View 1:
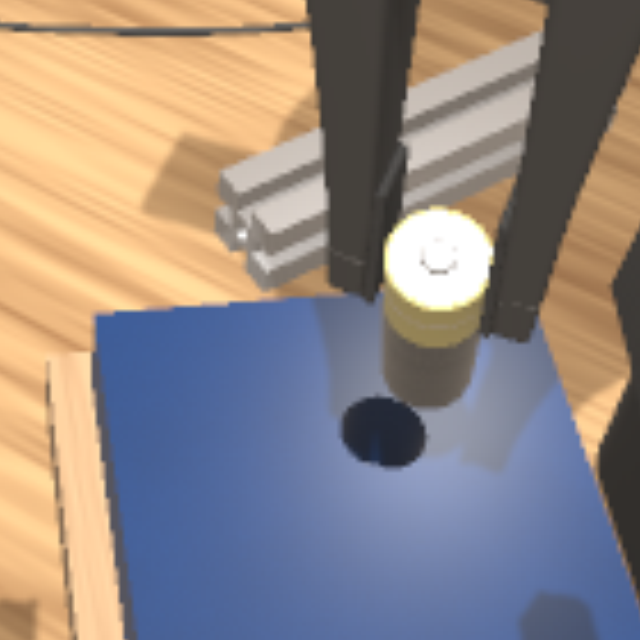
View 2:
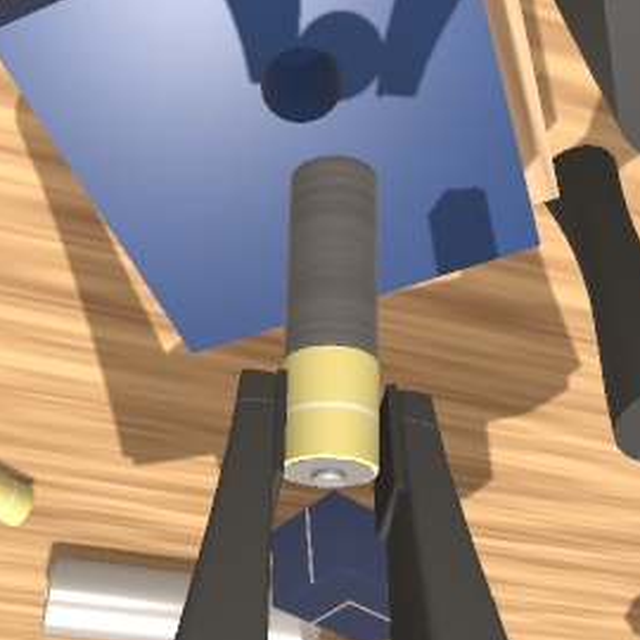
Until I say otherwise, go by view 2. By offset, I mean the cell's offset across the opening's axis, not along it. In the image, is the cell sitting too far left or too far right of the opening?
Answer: Right

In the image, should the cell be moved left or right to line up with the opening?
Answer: Left

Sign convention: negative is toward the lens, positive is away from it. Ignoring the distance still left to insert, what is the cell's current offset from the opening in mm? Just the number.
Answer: 3.3

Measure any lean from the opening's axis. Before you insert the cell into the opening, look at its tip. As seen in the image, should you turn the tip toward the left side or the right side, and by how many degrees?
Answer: The left side, 7 degrees

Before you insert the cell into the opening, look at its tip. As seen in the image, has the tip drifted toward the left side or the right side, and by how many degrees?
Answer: The right side, 7 degrees

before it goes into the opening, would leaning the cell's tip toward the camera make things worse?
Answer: yes
